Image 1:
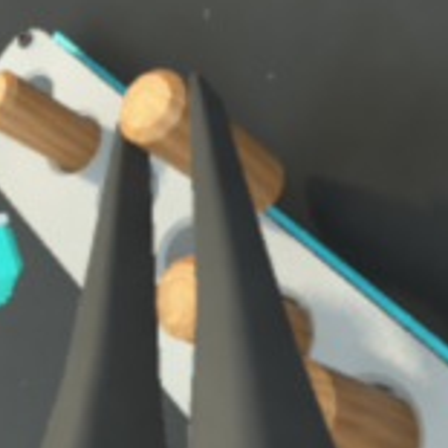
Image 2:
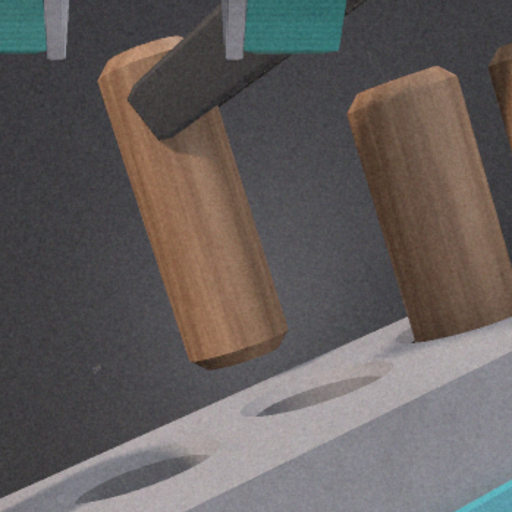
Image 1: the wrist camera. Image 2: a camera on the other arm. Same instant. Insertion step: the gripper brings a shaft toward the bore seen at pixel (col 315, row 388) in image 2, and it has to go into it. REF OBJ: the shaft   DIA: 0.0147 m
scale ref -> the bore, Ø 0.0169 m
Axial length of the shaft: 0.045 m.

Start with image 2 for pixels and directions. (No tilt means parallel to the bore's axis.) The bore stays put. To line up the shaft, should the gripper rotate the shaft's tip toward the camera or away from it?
Rotate the tip 2° away from the camera.
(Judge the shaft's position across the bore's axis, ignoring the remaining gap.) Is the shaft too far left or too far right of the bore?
left
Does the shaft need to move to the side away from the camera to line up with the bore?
No
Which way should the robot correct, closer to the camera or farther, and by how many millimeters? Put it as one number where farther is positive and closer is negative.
-21.4 mm
